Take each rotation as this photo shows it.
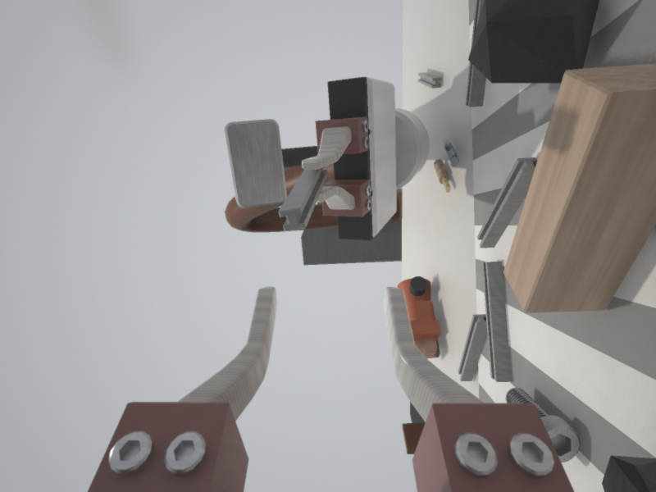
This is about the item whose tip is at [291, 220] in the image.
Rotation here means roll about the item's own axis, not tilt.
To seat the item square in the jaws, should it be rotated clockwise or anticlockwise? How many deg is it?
Clockwise, 7 degrees
